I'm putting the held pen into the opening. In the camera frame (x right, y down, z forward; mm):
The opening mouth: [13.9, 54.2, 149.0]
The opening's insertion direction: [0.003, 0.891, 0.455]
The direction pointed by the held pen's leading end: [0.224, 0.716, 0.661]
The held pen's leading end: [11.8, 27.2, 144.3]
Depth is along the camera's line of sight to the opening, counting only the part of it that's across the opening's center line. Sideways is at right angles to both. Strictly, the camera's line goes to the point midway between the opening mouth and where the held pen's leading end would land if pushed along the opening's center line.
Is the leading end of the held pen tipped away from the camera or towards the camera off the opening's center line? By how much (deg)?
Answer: away, 17 deg
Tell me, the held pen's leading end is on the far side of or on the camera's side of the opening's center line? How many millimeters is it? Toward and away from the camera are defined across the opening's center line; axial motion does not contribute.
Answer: far side, 7.8 mm
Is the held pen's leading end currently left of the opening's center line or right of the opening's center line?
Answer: left
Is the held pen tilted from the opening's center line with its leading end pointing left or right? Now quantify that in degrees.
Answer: right, 11 deg
